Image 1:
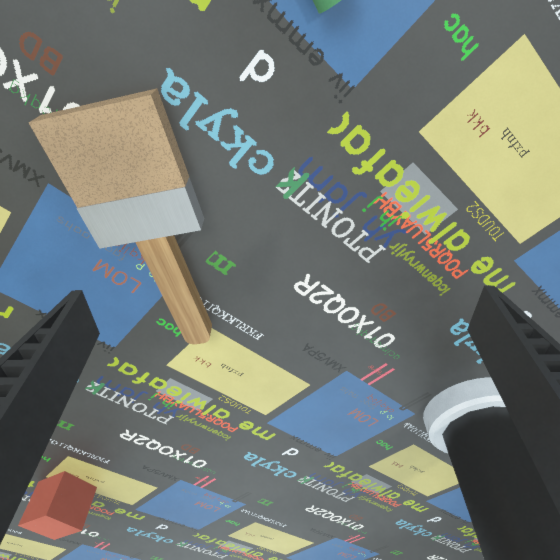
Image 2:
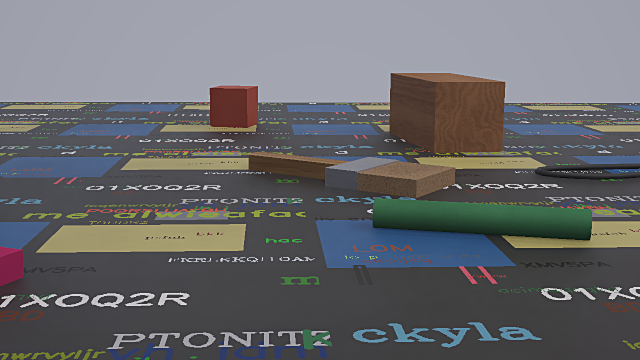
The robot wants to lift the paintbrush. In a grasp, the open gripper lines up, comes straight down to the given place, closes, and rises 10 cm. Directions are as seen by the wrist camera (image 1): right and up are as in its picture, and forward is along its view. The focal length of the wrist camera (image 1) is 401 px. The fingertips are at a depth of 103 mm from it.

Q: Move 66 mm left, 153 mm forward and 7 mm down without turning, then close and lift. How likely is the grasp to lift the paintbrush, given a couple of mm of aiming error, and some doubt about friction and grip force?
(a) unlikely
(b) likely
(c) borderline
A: c

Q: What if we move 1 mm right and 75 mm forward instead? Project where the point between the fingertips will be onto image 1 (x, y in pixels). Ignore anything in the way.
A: (282, 297)

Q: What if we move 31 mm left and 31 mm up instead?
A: (162, 190)

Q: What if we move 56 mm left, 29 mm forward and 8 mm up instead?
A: (111, 279)

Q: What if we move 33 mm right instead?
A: (411, 310)
